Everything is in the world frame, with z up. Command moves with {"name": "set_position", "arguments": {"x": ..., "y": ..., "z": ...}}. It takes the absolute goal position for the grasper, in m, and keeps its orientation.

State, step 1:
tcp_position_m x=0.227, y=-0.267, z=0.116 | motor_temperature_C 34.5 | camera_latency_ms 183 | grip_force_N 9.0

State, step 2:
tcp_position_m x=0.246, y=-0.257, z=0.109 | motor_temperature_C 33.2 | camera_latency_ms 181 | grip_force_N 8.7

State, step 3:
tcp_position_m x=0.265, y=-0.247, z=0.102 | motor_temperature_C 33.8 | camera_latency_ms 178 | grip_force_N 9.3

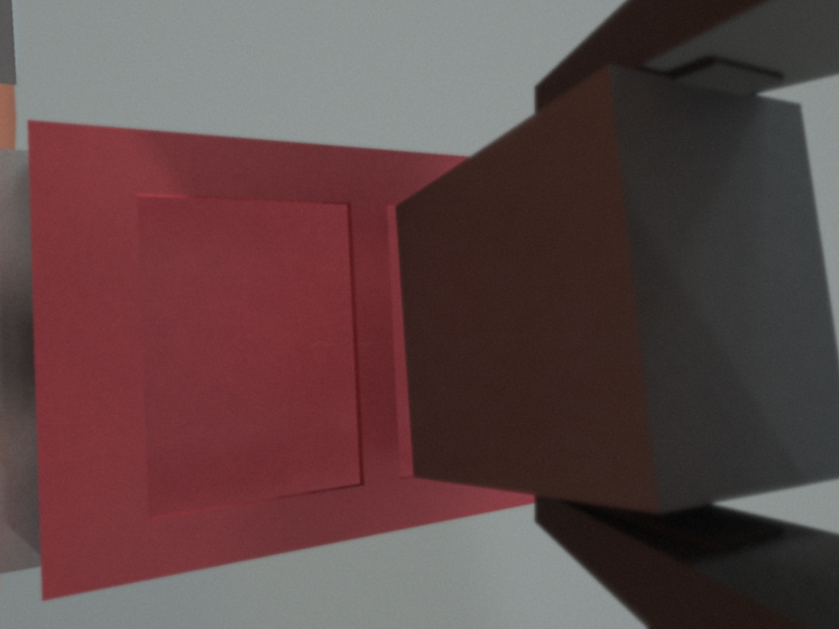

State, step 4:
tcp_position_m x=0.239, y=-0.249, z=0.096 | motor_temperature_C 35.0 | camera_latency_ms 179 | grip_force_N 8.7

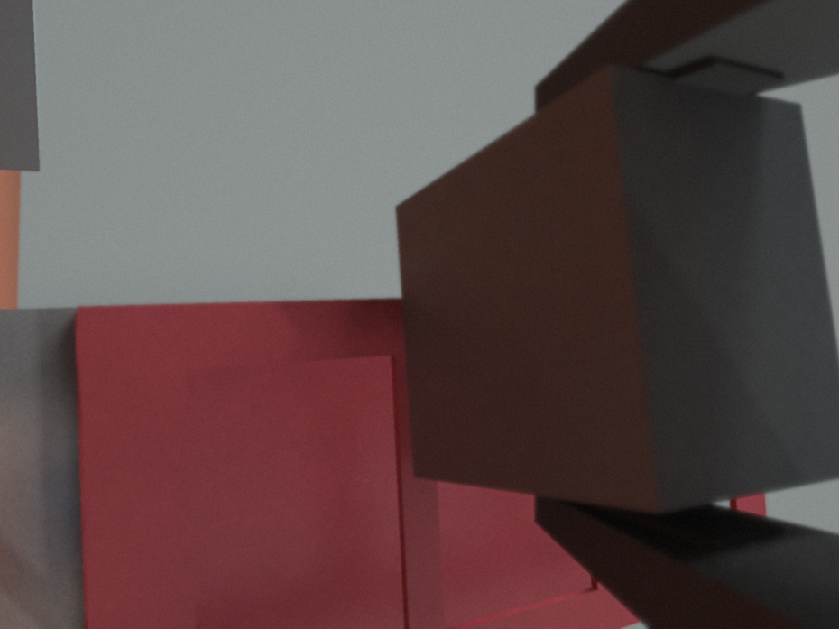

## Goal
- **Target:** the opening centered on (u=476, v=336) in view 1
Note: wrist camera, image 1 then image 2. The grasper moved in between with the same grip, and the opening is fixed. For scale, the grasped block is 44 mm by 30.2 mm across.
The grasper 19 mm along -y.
{"name": "set_position", "arguments": {"x": 0.239, "y": -0.268, "z": 0.096}}

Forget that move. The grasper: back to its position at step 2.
{"name": "set_position", "arguments": {"x": 0.246, "y": -0.257, "z": 0.109}}
